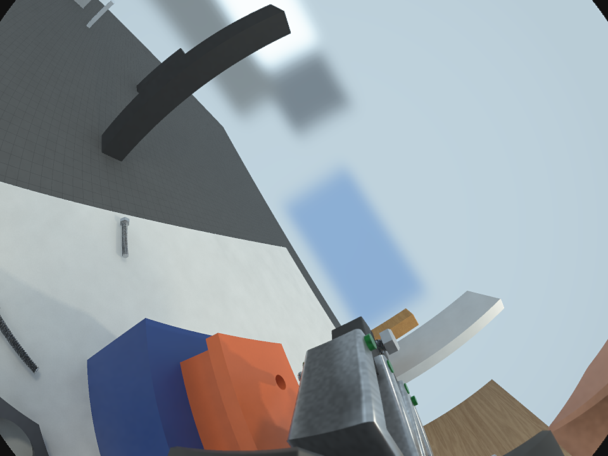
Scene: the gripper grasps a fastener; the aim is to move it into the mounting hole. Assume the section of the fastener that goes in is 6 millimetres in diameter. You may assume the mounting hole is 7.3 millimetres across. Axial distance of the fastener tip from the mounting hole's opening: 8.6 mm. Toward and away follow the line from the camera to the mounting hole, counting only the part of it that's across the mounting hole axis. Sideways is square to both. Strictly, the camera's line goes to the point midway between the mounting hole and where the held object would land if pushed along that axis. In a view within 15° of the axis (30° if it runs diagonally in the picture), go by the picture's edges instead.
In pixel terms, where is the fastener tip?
(301, 378)
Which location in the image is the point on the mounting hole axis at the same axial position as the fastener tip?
(297, 375)
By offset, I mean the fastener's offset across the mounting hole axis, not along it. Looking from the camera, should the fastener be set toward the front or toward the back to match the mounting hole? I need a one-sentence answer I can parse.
It should be set toward the front.
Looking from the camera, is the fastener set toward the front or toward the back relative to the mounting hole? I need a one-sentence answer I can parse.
It is set toward the back.
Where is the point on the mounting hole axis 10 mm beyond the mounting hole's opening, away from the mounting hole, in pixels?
(300, 374)
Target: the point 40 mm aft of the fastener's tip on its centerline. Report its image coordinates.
(391, 340)
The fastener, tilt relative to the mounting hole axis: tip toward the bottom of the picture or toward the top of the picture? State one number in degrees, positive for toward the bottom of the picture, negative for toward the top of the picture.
-4
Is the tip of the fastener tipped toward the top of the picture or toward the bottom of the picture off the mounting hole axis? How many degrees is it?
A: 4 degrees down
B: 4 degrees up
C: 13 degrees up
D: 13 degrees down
B
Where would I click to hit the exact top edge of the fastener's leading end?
(298, 372)
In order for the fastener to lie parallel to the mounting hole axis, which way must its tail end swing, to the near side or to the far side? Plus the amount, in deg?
Far side, 4 degrees
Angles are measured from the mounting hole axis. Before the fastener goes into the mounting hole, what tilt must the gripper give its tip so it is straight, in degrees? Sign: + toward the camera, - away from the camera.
+4°
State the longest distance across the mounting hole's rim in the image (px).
17 px
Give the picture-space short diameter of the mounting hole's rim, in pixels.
8 px
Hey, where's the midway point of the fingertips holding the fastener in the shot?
(360, 342)
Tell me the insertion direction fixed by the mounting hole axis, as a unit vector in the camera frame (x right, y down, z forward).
[-0.84, 0.54, 0.08]
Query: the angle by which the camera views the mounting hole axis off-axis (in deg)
61 degrees
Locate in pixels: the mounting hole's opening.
(280, 382)
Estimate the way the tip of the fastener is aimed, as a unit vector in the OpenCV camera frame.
[-0.84, 0.51, 0.18]
